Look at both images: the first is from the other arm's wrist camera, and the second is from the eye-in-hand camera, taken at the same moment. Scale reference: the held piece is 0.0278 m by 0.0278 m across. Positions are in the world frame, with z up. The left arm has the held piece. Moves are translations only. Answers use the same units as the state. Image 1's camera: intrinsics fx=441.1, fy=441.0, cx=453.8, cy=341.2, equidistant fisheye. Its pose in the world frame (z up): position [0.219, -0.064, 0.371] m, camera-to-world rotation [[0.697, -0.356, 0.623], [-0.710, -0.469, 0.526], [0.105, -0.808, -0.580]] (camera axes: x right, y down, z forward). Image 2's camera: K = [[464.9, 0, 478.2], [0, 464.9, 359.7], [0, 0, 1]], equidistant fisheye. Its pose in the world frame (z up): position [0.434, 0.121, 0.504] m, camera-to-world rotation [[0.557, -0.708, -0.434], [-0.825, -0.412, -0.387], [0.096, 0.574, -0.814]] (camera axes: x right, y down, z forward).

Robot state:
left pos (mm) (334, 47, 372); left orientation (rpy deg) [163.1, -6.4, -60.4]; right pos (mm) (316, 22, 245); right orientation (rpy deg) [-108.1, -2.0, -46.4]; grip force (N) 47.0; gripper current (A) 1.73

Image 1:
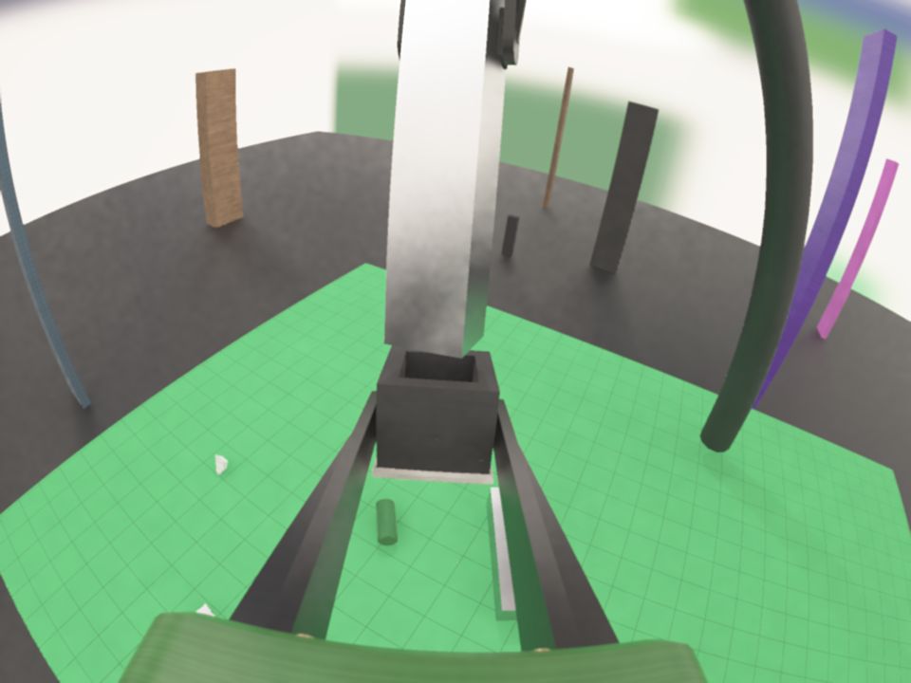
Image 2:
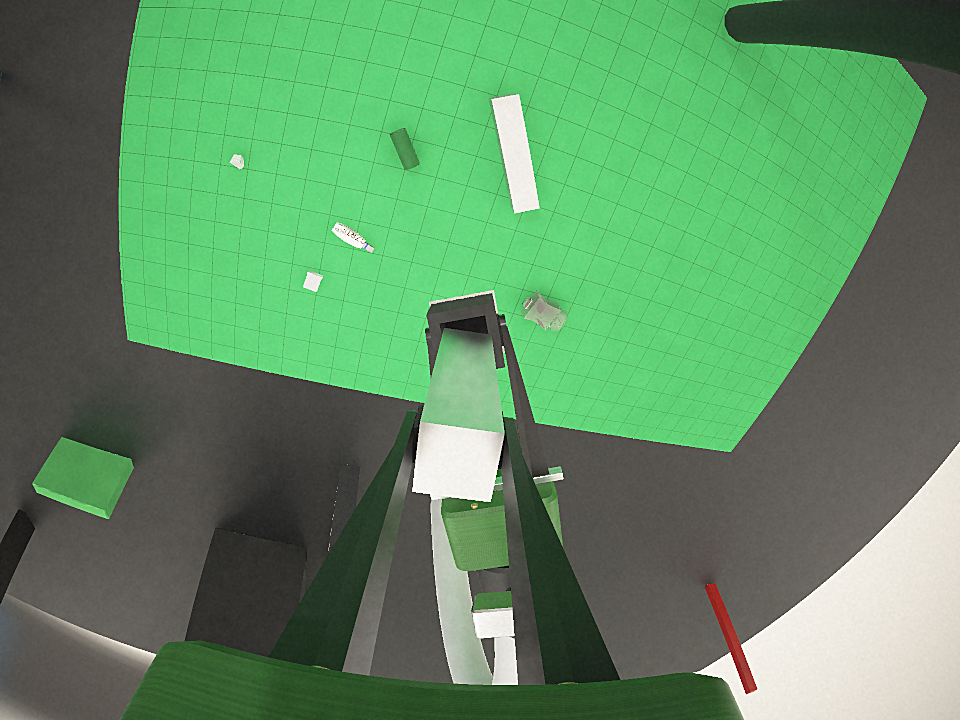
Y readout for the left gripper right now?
47
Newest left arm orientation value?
[163.1, -6.4, -60.4]
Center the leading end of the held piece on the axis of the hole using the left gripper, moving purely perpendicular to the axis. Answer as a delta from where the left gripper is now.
(4, 1, -1)
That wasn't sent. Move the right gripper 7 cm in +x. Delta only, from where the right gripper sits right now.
(70, 0, 0)
